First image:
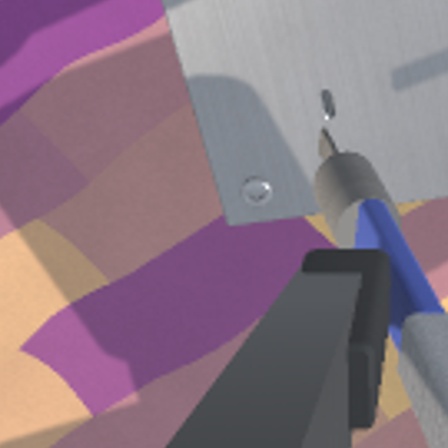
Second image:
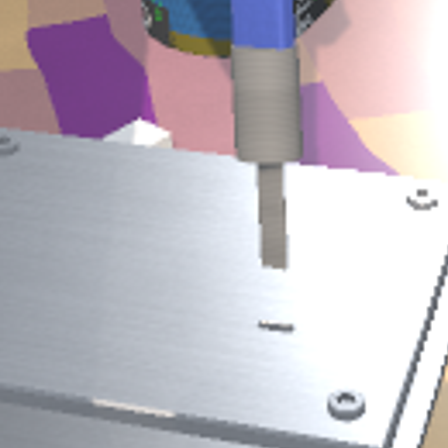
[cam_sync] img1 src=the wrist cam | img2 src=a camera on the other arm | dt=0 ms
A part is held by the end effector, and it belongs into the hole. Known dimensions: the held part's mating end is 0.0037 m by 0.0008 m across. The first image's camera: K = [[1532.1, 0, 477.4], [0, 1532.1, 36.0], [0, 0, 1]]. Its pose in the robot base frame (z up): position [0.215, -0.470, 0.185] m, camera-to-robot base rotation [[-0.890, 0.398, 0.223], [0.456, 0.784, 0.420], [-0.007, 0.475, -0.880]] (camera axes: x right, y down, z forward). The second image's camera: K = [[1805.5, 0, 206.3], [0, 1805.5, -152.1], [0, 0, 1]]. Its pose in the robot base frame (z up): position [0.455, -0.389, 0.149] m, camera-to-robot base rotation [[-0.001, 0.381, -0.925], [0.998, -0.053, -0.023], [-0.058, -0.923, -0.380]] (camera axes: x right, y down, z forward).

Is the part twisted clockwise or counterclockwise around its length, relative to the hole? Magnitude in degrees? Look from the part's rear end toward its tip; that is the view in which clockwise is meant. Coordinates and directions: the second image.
Hard to tell from this view: somewhere between 24 degrees clockwise and 5 degrees counterclockwise. A closer look or another angle would help.
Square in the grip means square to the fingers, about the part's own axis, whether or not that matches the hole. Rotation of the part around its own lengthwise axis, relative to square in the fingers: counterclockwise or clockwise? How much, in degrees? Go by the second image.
Unclear from this view: probably between 19 degrees clockwise and 10 degrees counterclockwise. A closer look or another angle would help.
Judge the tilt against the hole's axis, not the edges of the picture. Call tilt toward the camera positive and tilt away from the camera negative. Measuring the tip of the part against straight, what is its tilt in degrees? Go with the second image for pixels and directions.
+19°
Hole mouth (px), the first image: (328, 104)
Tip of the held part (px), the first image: (322, 140)
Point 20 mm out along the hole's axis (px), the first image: (312, 191)
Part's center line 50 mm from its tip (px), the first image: (425, 341)
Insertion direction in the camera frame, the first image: [0.01, -0.48, 0.88]
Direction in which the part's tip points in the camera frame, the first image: [-0.29, -0.32, 0.90]
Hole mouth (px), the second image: (276, 326)
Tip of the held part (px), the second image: (274, 267)
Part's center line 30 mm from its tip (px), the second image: (262, 10)
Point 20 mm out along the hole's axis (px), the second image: (268, 181)
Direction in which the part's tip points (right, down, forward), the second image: [0.05, 1.00, 0.05]
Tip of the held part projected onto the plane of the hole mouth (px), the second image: (278, 326)
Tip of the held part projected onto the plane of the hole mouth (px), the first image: (328, 105)
